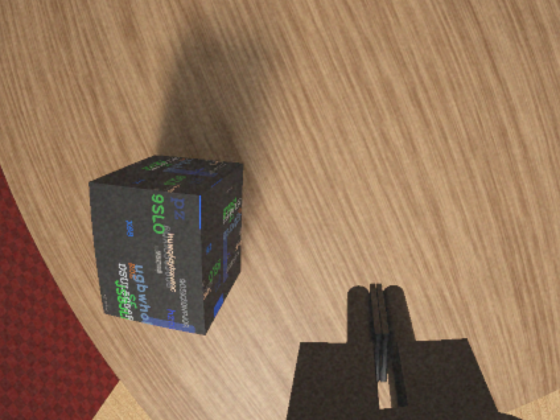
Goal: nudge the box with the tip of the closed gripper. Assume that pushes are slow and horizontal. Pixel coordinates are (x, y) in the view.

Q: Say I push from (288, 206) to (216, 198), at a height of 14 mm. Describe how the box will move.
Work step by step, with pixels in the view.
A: In the view, it goes mostly left.
The center of mass is at (174, 234). Projected to the push's height, it's at (189, 221).
The push's line passes above the center of mass.
Pushing left, above the center of mass, turns it counterclockwise.
Answer: It slides, and turns counterclockwise by about 15° (seen from above).
